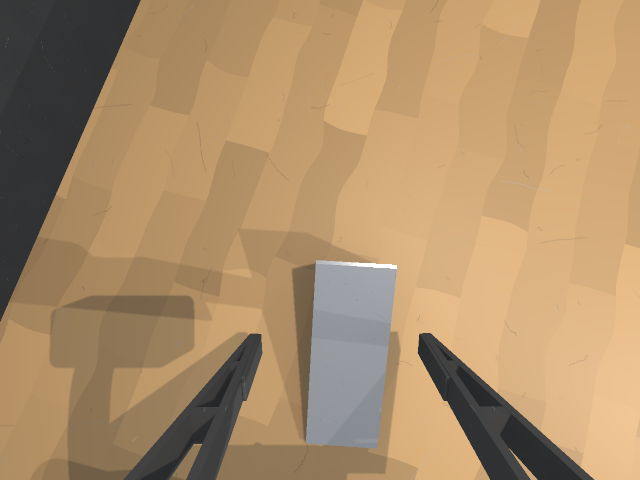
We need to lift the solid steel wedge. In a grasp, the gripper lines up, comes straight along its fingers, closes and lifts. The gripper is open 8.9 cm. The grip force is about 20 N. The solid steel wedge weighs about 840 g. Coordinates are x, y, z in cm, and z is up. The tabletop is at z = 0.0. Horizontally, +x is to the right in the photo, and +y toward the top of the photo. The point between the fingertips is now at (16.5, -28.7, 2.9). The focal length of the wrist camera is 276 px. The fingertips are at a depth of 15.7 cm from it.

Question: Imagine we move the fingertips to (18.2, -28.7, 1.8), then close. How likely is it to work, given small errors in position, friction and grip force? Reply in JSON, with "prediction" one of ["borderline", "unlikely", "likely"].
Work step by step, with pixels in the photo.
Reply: Open fingertips: (293, 339) and (440, 339)
Their height above the table: 1.8 cm
Way in: clear.
The fingers overlap it by 0.6 cm from their tips.
Width at the pads: 4.5 cm
Once gripped, the pads press on it head-on.
Weight: about 840 g
Center of mass: (348, 329)
The pads can hold that.
Answer: {"prediction": "likely"}

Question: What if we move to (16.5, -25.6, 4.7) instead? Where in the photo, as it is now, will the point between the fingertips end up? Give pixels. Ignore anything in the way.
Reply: (341, 290)

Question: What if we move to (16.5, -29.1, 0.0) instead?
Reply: (337, 339)

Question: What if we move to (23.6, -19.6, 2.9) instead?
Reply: (456, 188)

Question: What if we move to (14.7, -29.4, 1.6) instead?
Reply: (309, 350)

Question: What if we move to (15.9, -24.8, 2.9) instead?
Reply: (329, 275)
